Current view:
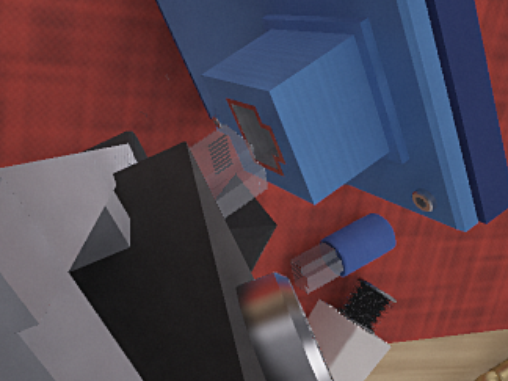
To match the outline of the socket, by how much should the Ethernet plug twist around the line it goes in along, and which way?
Anticlockwise, 22°.
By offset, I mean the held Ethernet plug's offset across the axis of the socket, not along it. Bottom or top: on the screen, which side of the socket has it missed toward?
bottom
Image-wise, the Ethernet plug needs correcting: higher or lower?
Higher
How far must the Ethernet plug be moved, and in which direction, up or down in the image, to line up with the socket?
2.0 mm up
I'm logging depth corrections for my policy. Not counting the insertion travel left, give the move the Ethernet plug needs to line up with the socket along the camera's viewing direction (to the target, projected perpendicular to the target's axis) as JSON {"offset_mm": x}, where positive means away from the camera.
{"offset_mm": 5.6}
